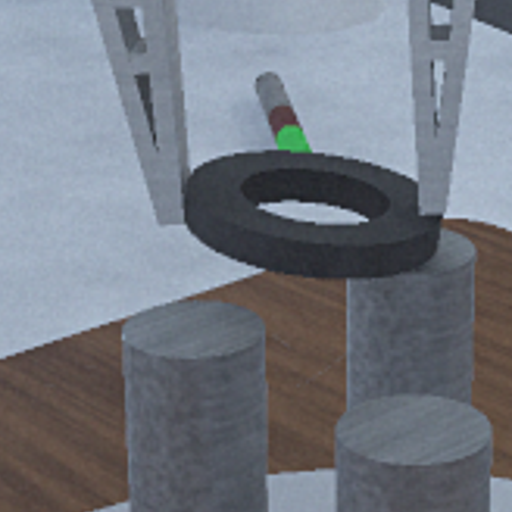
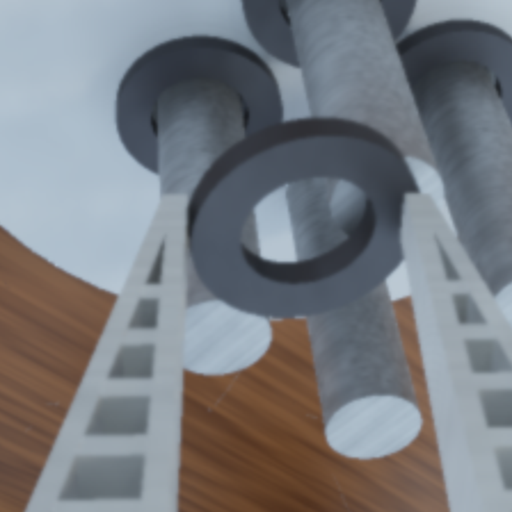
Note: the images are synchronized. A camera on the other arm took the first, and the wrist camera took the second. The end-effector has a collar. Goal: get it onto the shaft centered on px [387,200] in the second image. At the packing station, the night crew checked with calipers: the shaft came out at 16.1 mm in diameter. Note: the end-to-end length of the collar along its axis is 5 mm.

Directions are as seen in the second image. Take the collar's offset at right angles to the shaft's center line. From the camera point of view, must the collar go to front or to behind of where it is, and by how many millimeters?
To behind, 3.5 mm
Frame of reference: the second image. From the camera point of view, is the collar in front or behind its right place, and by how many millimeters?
In front, 3.5 mm
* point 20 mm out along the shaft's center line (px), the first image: (413, 95)
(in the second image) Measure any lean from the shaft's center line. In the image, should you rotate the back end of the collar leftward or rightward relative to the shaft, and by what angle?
Leftward, 6.7°
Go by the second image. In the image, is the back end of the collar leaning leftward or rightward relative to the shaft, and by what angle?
Rightward, 6.7°
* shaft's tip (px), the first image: (411, 249)
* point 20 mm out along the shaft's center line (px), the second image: (415, 302)
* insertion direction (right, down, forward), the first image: [-0.03, 0.92, 0.38]
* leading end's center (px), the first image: (311, 229)
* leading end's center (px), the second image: (300, 210)
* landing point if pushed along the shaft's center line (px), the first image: (311, 244)
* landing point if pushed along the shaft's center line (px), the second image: (299, 201)
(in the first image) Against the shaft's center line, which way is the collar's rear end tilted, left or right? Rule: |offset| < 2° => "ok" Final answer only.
right
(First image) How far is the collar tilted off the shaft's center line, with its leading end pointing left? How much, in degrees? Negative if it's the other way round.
6.8
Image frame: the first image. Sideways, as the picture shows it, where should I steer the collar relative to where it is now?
Further right
